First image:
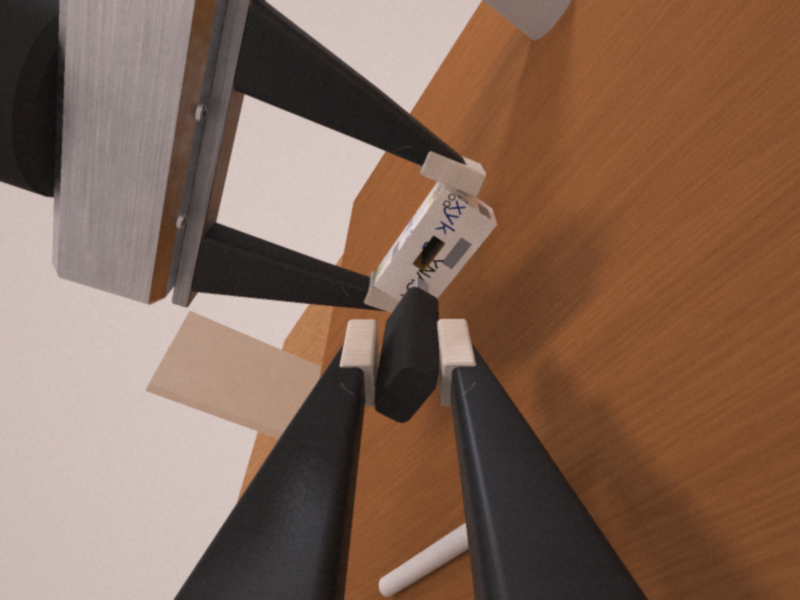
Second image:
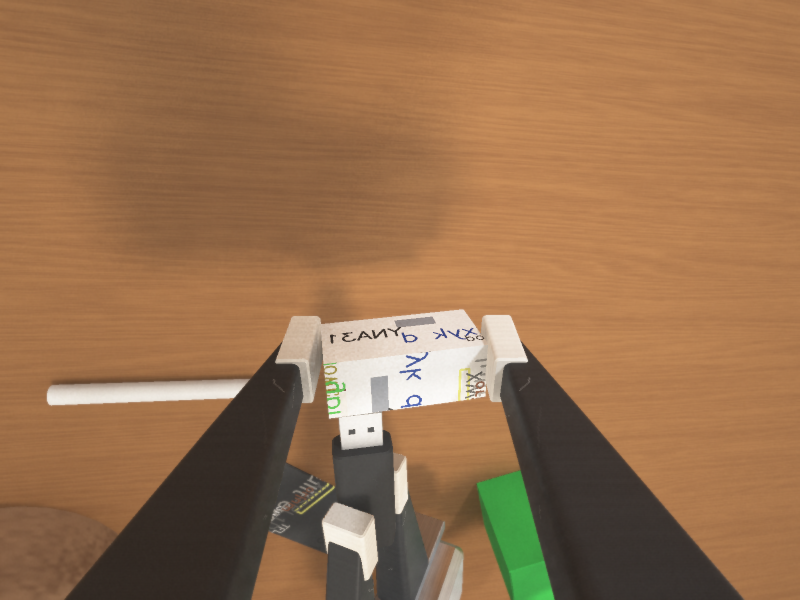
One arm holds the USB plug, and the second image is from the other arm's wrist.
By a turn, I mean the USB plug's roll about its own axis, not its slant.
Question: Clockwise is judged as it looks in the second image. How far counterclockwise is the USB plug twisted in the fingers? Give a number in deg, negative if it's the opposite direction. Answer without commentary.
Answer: +32
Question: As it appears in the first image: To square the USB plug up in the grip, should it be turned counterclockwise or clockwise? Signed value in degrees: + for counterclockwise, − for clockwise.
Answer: +32
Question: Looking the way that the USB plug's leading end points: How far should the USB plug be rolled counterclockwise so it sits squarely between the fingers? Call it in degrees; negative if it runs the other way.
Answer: +32
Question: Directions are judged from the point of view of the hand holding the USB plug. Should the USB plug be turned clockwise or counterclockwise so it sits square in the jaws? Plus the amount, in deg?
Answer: 32° counterclockwise
